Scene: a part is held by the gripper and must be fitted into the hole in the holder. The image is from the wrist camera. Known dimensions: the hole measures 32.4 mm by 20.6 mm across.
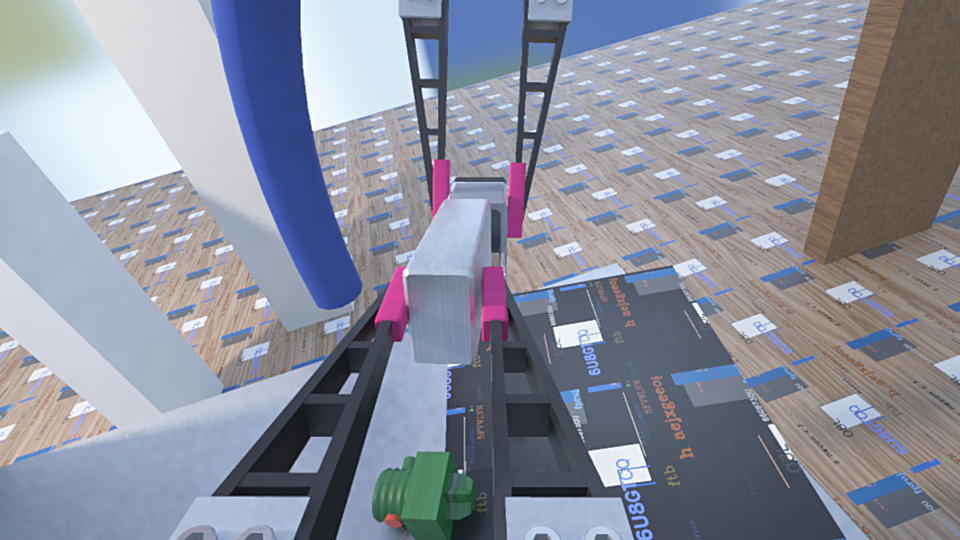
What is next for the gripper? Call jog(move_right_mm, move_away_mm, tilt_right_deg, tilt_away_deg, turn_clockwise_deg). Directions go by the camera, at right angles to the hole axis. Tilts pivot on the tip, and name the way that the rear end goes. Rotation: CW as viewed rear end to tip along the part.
jog(4.3, 5.9, 3, 0, 1)
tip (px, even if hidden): x=467, y=234
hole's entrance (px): x=476, y=245
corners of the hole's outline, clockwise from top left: x=451, y=209, x=501, y=209, x=500, y=280, x=453, y=279
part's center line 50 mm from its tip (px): x=449, y=291
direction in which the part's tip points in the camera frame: [0.09, -0.42, 0.90]
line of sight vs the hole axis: 22°
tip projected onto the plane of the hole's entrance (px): x=468, y=231
